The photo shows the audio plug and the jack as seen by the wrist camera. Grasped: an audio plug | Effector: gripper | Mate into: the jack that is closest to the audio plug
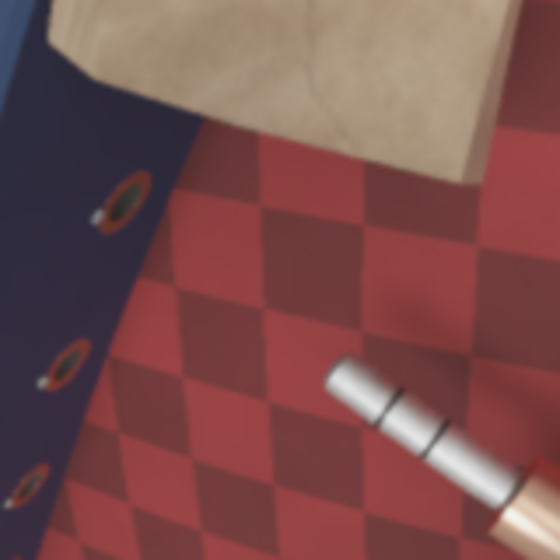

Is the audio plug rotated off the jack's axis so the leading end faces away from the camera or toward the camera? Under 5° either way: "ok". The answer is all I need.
ok

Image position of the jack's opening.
[125, 202]

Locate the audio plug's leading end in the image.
[334, 366]

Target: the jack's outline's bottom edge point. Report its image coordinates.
[110, 221]

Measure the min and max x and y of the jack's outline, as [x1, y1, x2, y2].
[108, 182, 141, 222]

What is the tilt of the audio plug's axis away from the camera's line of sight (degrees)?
83°

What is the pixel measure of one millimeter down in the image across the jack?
6.8

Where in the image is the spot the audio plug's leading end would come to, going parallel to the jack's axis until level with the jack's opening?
[125, 202]

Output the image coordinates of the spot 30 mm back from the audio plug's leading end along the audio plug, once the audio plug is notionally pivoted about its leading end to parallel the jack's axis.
[513, 493]
